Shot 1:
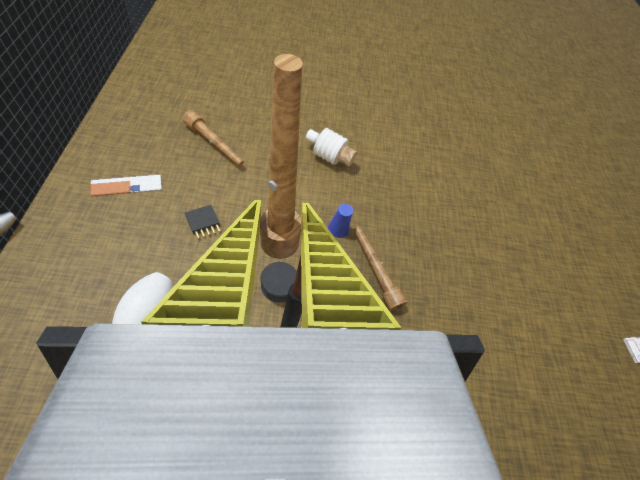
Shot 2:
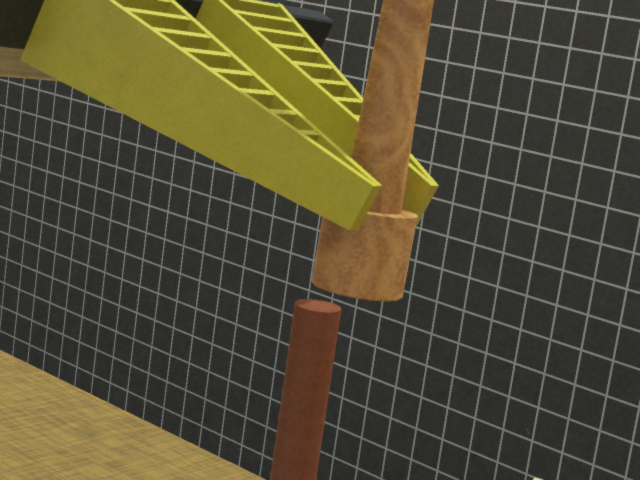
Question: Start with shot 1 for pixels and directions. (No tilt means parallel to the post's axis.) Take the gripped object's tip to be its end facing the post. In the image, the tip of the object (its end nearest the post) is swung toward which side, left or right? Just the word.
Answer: right
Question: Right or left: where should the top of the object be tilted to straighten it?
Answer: right
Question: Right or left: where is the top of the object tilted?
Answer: left
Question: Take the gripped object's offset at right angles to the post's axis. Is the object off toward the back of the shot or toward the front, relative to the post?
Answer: Toward the front
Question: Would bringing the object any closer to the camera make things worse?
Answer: Yes
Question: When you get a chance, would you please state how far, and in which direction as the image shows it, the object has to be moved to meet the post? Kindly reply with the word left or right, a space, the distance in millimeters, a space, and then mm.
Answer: right 15 mm
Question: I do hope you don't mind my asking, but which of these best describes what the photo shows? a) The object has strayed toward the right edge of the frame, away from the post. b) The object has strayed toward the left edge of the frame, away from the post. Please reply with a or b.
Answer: b
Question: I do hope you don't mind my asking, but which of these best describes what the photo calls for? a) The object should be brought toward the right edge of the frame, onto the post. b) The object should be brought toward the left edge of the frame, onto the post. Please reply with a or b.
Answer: a
